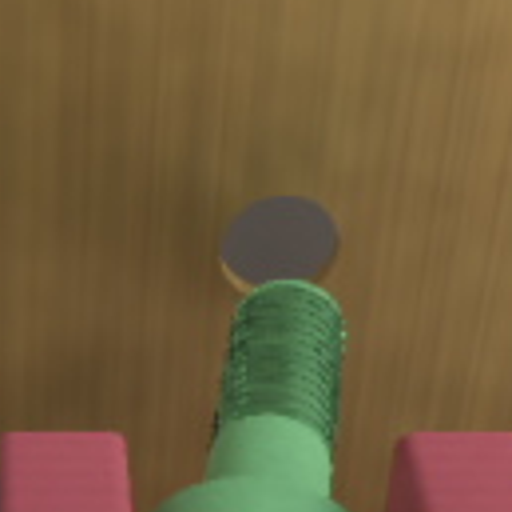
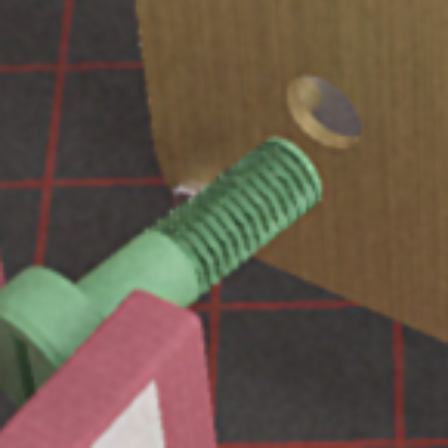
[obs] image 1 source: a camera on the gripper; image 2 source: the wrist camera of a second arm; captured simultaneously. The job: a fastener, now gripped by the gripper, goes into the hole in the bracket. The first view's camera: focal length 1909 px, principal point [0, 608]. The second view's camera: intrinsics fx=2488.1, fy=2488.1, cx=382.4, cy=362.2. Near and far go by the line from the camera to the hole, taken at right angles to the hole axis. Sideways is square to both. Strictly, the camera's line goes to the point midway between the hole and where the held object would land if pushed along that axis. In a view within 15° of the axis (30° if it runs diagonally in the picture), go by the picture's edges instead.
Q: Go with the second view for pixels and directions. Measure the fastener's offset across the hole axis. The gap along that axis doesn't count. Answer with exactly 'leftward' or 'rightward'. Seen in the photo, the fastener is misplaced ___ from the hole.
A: rightward
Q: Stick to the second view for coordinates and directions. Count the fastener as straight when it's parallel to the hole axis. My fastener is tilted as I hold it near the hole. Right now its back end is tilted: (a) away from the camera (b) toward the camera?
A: a
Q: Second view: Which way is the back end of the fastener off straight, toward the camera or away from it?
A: Away from the camera, by 6°.
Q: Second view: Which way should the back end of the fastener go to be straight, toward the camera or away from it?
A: Toward the camera, by 6°.
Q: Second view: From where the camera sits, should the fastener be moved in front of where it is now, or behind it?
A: in front
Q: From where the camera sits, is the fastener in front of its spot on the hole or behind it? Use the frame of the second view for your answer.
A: behind
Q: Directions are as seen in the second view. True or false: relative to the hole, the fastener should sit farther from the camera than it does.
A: False
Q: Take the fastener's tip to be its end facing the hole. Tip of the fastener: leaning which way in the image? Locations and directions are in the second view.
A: Right
